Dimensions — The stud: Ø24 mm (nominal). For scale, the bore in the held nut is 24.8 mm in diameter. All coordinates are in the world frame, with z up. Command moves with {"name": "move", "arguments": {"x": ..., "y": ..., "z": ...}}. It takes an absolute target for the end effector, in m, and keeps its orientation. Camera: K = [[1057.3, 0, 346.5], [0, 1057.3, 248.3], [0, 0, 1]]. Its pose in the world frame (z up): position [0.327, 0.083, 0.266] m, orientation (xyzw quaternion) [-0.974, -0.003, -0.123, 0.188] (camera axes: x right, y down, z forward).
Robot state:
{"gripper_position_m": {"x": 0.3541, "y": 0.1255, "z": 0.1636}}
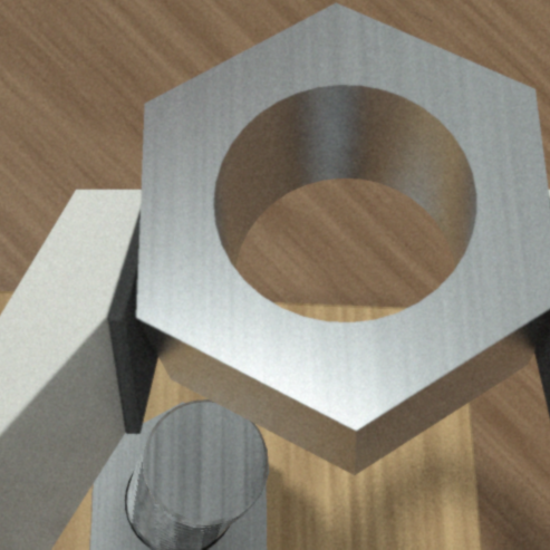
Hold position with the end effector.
{"name": "move", "arguments": {"x": 0.3541, "y": 0.1255, "z": 0.1636}}

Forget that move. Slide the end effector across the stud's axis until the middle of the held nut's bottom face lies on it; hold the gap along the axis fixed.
{"name": "move", "arguments": {"x": 0.3492, "y": 0.1212, "z": 0.1636}}
